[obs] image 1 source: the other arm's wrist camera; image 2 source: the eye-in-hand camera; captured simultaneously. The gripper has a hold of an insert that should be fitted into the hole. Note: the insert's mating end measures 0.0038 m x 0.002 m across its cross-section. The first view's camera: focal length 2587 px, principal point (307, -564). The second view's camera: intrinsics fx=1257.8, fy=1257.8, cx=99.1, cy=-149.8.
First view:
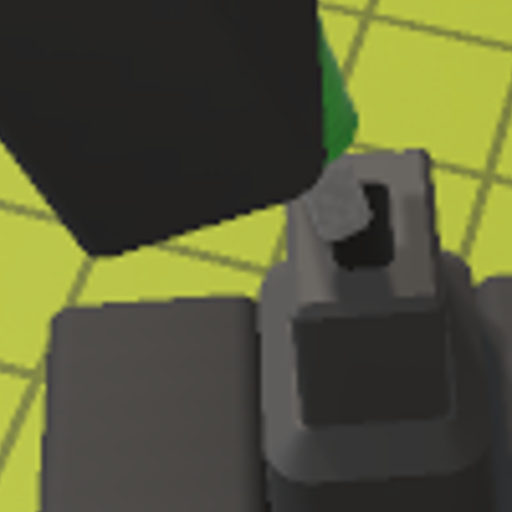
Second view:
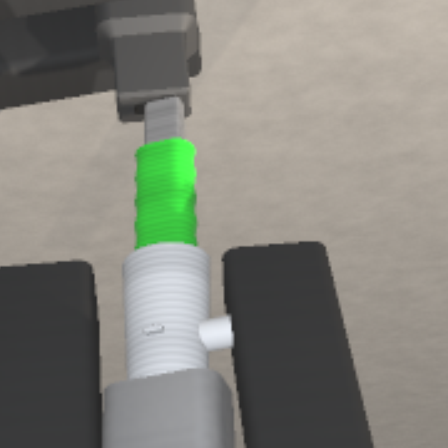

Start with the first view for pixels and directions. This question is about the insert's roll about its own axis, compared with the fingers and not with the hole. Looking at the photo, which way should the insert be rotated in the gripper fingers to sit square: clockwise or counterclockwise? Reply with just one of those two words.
clockwise

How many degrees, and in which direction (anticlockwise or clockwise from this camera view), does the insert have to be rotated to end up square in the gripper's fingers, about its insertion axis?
18°, clockwise

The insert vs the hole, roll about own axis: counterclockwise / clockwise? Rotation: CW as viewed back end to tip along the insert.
counterclockwise

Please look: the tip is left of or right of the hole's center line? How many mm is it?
left, 1 mm

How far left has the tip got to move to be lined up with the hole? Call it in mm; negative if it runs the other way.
-1

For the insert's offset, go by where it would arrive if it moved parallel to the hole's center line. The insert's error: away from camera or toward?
Away from the camera.

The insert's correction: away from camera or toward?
Toward the camera.

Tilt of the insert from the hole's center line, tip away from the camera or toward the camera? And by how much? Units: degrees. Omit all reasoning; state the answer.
away, 4°

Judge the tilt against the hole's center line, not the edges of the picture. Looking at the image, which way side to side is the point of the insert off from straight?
Right

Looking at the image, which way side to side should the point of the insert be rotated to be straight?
Left
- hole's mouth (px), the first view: (361, 224)
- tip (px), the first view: (333, 198)
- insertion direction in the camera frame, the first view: [0.06, 0.82, 0.57]
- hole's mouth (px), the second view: (154, 108)
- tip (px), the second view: (164, 105)
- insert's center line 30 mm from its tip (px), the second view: (167, 395)
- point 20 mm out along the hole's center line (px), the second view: (172, 305)
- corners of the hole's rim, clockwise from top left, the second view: (133, 104), (173, 100), (174, 112), (134, 115)
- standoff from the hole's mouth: 0 mm
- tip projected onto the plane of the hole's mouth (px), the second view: (164, 102)
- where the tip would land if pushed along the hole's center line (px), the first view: (334, 204)
